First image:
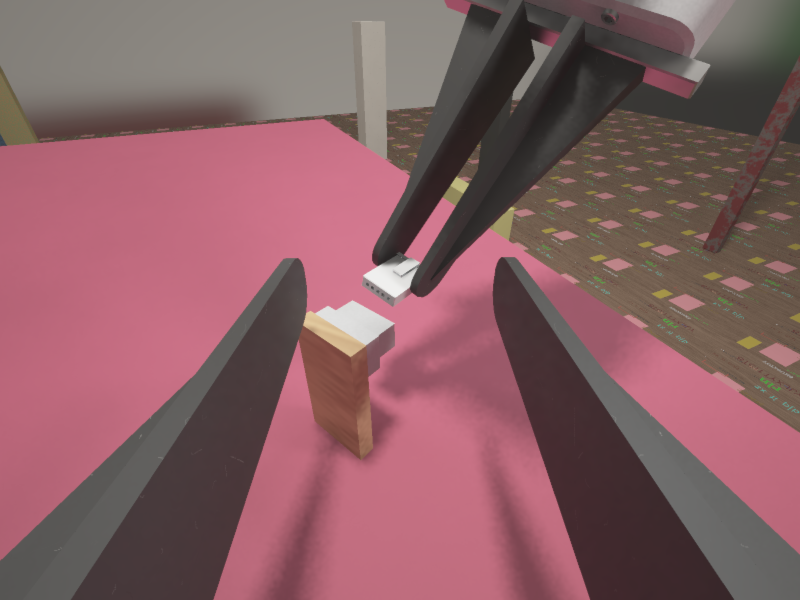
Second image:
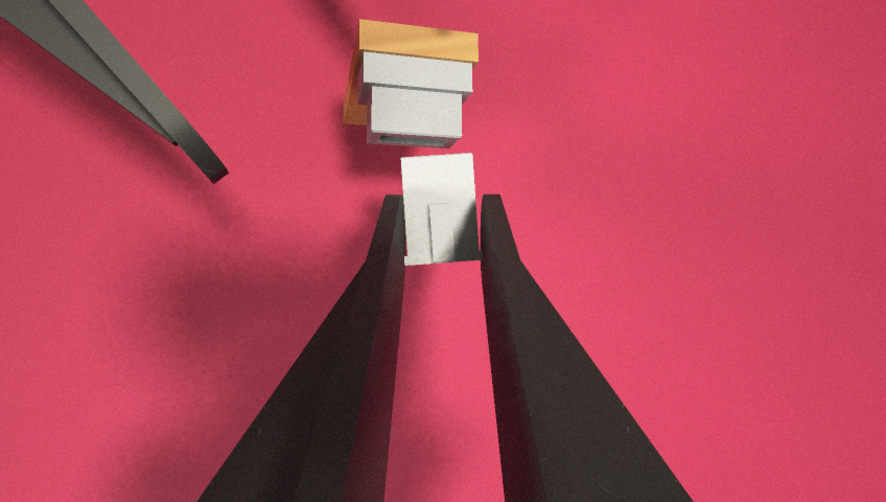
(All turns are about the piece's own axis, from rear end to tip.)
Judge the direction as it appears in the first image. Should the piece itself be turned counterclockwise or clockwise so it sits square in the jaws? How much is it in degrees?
1° clockwise
